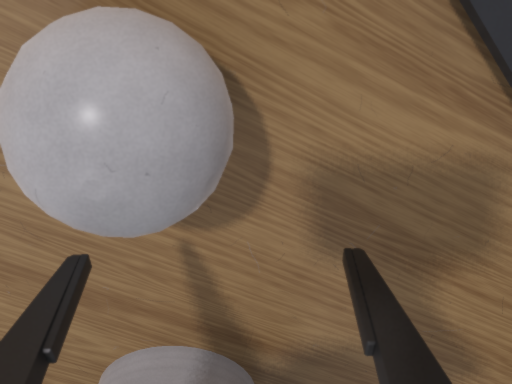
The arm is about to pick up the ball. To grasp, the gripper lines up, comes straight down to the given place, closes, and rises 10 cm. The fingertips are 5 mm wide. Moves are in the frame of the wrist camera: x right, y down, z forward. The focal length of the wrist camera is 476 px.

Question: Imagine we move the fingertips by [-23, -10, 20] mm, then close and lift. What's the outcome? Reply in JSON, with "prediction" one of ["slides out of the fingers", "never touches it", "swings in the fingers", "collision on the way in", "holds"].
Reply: {"prediction": "slides out of the fingers"}
